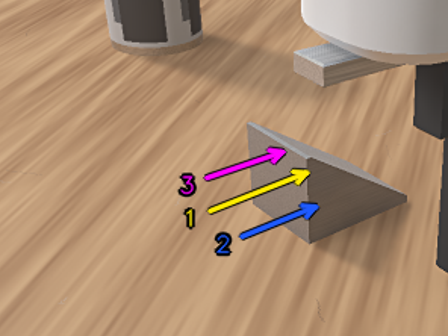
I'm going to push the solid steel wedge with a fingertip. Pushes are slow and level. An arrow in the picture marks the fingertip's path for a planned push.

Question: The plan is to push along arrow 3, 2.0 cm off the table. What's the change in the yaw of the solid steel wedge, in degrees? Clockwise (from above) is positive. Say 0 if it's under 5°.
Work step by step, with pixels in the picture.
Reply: The push goes from (206, 177) to (282, 152).
In the picture, it goes mostly right.
The center of mass is at (316, 181). Projected to the push's height, it's at (315, 163).
The push's line passes above the center of mass.
Pushing right, above the center of mass, turns it clockwise.
Answer: 35
